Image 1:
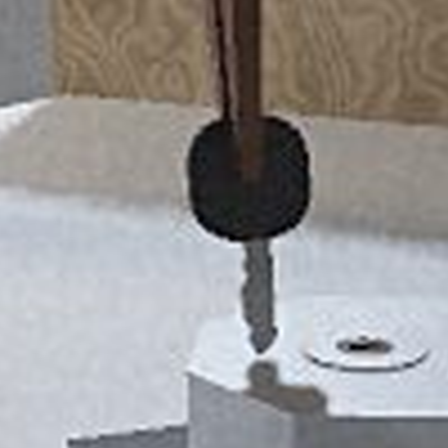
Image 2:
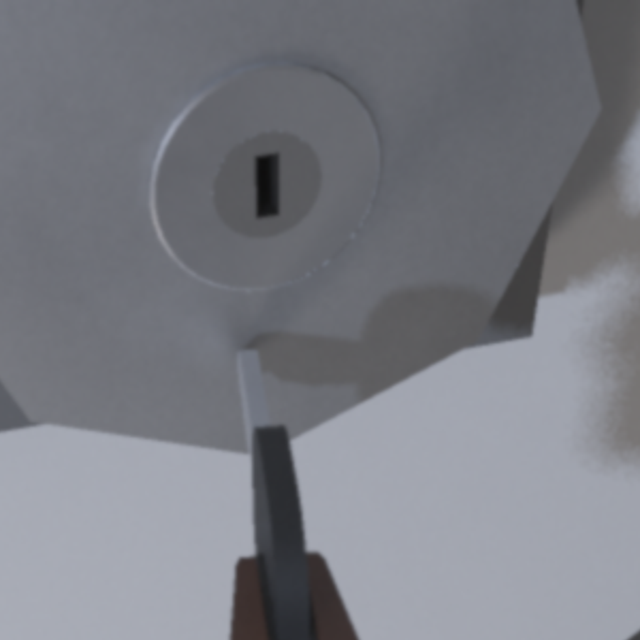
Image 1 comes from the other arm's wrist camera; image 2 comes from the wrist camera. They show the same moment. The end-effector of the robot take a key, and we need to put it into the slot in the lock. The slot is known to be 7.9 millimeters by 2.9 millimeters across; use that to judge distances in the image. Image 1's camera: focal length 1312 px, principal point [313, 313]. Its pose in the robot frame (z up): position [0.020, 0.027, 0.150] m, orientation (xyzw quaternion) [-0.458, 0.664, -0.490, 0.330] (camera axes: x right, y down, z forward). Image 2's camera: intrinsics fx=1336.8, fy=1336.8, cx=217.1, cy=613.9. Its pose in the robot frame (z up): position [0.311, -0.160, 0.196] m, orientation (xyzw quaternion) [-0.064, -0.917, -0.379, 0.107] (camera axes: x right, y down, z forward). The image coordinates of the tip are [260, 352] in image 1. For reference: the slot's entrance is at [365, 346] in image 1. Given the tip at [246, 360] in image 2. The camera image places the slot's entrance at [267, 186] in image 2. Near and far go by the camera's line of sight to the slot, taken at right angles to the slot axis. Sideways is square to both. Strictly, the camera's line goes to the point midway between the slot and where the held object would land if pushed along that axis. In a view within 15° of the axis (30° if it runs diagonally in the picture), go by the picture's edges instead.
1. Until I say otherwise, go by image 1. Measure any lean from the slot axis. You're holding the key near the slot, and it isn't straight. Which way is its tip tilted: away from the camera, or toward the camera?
toward
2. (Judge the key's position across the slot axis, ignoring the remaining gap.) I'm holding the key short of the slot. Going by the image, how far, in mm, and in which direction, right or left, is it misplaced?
22.9 mm, left
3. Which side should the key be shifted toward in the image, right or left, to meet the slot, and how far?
Right, 22.9 mm
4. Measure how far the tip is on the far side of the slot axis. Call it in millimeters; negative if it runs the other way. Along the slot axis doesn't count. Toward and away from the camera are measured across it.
-5.7
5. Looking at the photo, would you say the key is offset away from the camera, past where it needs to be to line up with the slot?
No
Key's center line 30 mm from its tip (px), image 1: [251, 214]
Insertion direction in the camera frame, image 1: [-0.01, 0.95, 0.30]
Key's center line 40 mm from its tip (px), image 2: [280, 574]
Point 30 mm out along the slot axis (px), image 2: [347, 321]
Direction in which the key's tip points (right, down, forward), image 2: [-0.08, -0.71, 0.70]
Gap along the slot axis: 0.4 mm
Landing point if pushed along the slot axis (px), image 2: [245, 358]
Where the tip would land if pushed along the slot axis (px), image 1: [260, 353]
